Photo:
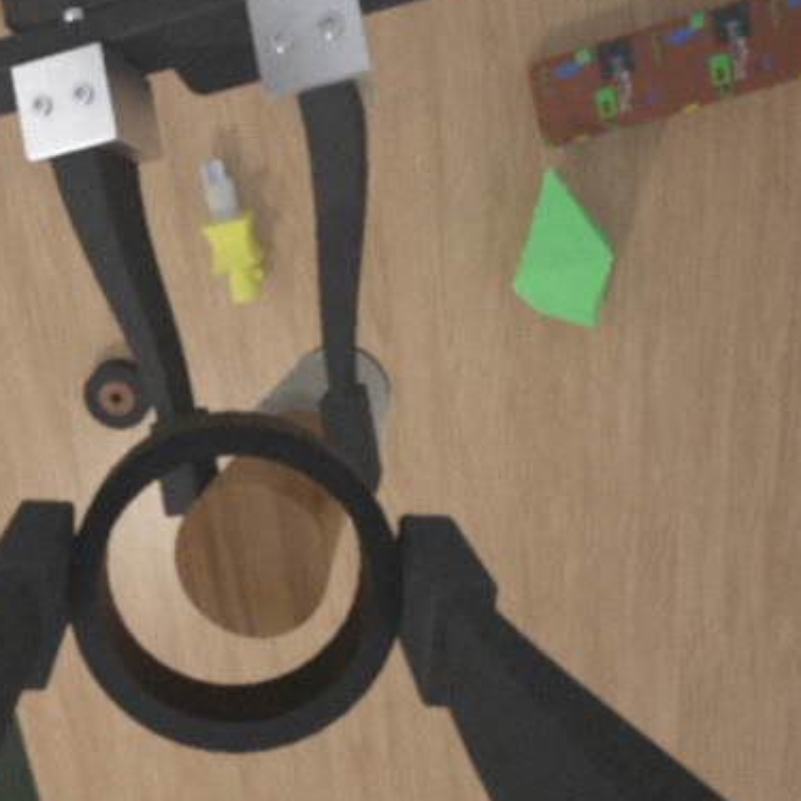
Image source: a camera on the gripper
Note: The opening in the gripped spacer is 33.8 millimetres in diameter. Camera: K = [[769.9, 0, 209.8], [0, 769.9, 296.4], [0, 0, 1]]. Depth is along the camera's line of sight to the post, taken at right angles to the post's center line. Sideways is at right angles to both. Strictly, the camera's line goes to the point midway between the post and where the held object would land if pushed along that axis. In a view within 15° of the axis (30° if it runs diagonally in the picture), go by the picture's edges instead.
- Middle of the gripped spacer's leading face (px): (233, 562)
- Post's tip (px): (249, 561)
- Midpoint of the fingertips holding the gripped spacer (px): (234, 561)
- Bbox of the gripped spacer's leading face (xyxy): [79, 410, 388, 711]
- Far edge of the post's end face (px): (214, 624)
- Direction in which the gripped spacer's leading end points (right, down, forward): [0.01, -0.06, 1.00]
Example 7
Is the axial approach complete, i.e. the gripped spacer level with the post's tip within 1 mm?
No
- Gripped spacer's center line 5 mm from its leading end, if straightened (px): (224, 578)
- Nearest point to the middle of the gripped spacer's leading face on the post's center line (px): (231, 596)
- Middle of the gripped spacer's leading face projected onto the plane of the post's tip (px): (251, 531)
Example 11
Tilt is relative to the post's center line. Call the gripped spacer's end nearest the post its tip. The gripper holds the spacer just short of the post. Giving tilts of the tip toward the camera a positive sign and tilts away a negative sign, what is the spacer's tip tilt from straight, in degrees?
-7°
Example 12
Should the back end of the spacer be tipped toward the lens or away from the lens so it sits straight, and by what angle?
Away from the lens, 7°
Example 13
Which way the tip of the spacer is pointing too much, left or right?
It points too much to the left.
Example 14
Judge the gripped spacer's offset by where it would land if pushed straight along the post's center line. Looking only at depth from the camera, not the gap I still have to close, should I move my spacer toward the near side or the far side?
Toward the far side.
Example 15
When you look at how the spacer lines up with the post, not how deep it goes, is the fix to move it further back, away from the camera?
Yes
